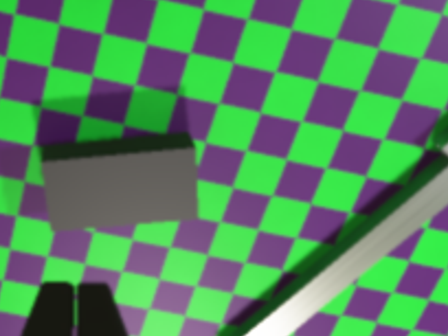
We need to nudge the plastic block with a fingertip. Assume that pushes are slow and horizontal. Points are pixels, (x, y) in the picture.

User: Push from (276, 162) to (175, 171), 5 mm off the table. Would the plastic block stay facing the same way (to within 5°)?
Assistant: Yes.
